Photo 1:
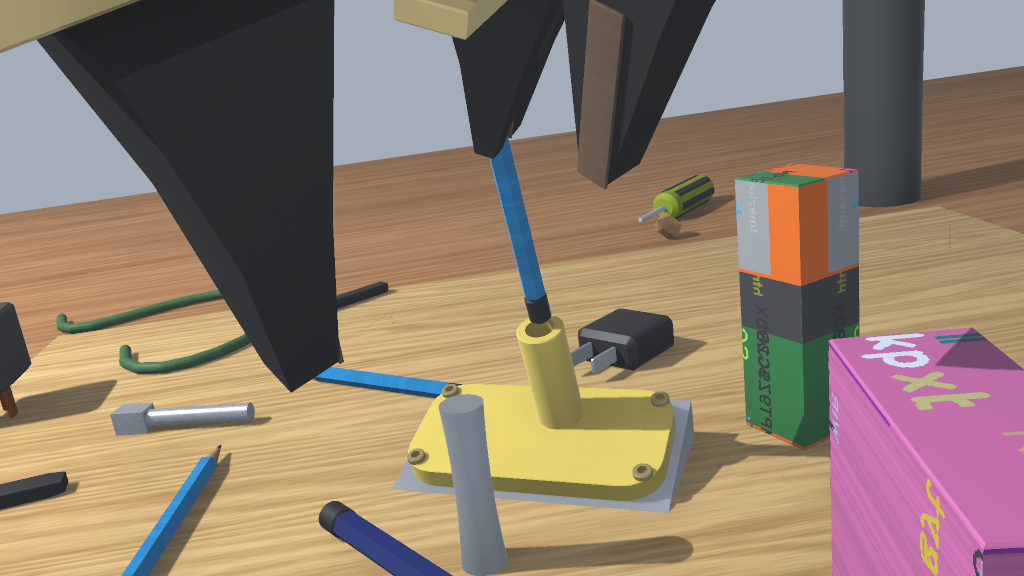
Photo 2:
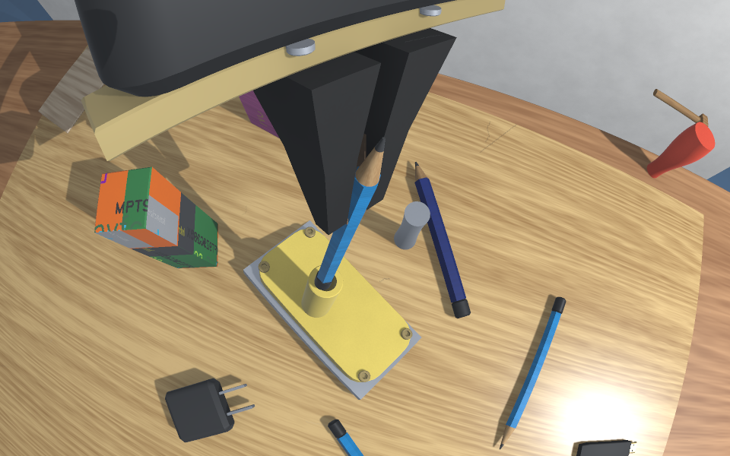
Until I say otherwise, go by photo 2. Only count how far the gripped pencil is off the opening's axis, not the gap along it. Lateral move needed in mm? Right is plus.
1.1 mm
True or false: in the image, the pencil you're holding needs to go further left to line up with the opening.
False
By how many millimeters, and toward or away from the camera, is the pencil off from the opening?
2.3 mm toward the camera.
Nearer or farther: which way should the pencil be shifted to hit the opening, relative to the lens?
Farther
